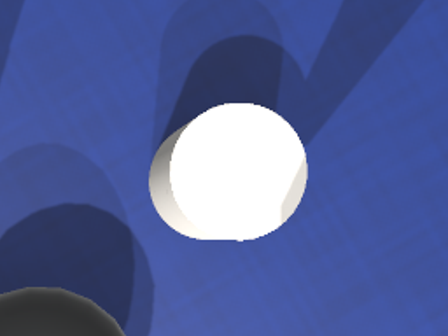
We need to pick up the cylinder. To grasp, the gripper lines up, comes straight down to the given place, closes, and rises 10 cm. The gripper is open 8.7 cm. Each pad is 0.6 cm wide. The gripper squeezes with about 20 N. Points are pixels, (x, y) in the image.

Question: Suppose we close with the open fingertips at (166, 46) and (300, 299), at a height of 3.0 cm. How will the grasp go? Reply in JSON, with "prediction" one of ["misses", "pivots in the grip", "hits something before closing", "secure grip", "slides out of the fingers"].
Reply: {"prediction": "secure grip"}
